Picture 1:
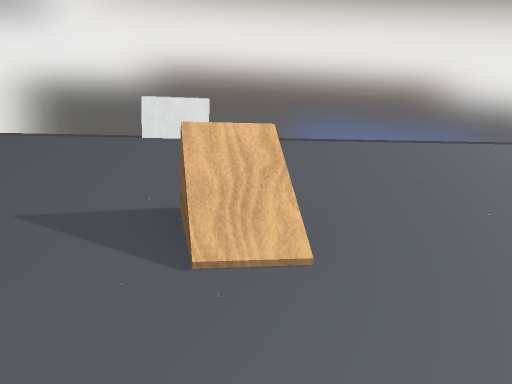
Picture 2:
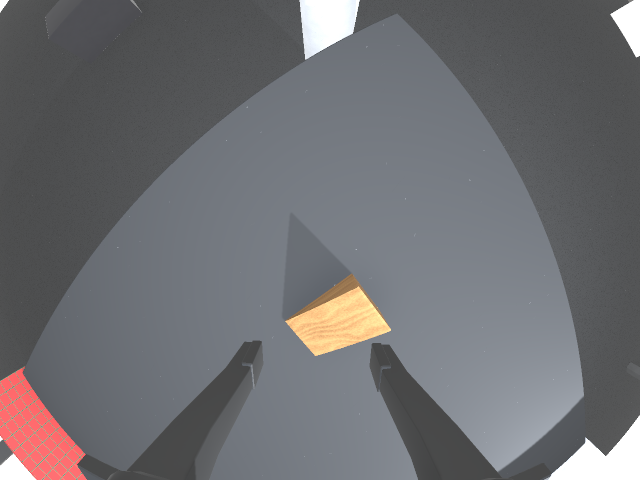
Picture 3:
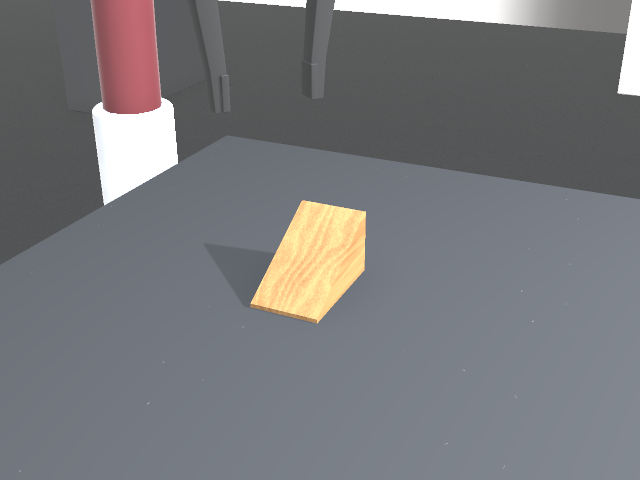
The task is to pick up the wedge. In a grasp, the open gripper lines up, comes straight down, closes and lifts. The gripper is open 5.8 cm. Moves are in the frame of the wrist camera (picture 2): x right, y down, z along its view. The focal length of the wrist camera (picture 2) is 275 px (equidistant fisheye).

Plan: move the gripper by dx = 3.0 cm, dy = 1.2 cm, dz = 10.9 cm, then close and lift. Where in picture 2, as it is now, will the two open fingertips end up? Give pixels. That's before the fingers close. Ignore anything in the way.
(318, 319) and (380, 319)

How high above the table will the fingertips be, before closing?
2.4 cm

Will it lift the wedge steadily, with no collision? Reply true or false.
false
